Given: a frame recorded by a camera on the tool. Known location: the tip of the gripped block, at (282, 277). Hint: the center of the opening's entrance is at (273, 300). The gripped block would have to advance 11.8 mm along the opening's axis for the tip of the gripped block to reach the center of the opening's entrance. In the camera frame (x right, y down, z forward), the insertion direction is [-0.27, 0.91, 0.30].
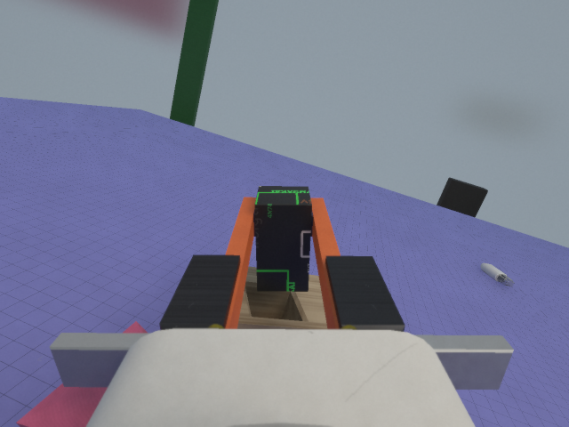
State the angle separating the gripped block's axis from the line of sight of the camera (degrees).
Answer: 55.6°
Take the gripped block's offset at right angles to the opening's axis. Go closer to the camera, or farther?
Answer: Closer.
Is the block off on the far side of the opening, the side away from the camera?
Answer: Yes
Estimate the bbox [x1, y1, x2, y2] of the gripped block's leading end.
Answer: [257, 264, 308, 291]
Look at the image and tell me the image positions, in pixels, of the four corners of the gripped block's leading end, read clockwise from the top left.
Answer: (260, 264), (305, 264), (308, 291), (257, 291)
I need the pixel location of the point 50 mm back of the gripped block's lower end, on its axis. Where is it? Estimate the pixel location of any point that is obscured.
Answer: (283, 199)
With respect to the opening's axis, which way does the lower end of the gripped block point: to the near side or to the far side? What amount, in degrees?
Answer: far side, 7.8°
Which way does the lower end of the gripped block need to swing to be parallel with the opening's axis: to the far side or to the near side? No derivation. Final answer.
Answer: near side
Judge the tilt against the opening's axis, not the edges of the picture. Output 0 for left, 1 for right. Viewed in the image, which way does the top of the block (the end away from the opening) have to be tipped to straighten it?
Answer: 1
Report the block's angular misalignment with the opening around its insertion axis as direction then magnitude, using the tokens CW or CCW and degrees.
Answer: CW 12.9
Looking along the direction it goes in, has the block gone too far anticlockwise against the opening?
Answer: No
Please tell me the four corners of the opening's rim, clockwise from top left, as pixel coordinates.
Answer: (245, 283), (291, 288), (304, 319), (252, 314)
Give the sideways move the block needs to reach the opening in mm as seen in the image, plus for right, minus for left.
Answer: -1 mm
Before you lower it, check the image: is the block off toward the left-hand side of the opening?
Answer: No
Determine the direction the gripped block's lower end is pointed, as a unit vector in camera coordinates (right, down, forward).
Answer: [-0.01, 0.92, 0.40]
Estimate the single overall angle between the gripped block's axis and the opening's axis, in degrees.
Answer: 16.3°
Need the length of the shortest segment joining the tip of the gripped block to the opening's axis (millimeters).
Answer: 9 mm
